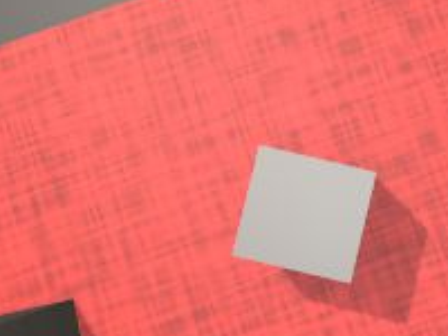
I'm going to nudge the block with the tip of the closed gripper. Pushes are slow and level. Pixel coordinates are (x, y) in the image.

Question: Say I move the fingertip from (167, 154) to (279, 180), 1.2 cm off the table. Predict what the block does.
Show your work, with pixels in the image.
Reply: In the image, it goes mostly right.
The center of mass is at (312, 211).
The push's line passes above the center of mass.
Pushing right, above the center of mass, turns it clockwise.
Answer: It slides, and turns clockwise by about 10° (seen from above).
